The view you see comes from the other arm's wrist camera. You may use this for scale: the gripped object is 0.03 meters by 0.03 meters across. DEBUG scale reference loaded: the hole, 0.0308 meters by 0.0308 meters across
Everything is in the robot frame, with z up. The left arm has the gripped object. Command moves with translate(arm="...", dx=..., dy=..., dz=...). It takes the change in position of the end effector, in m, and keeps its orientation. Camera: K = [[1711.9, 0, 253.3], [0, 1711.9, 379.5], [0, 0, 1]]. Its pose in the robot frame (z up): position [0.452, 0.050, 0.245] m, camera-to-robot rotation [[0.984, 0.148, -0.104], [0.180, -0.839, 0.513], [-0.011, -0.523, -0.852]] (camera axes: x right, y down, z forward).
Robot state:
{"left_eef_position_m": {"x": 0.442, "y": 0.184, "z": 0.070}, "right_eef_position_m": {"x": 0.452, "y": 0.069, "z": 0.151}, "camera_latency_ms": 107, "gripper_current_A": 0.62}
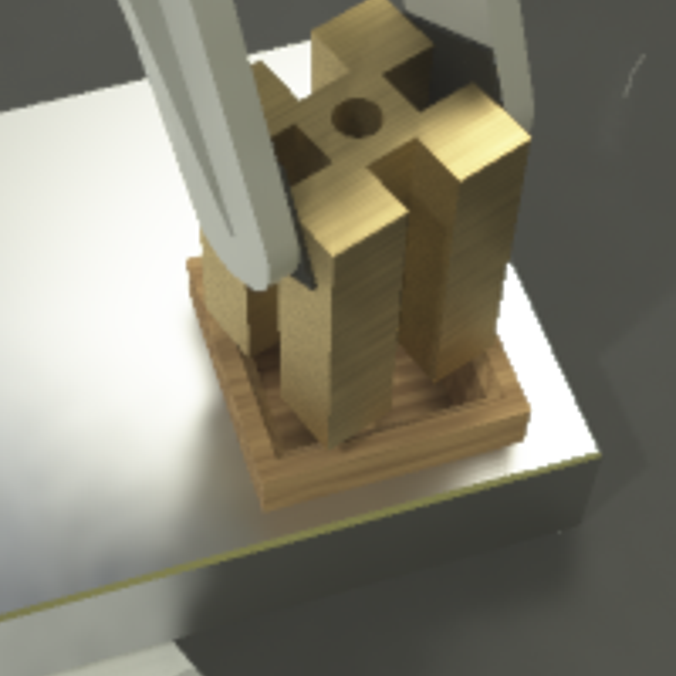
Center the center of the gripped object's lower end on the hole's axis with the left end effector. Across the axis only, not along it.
translate(arm="left", dx=0.001, dy=0.002, dz=0.000)

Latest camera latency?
107 ms
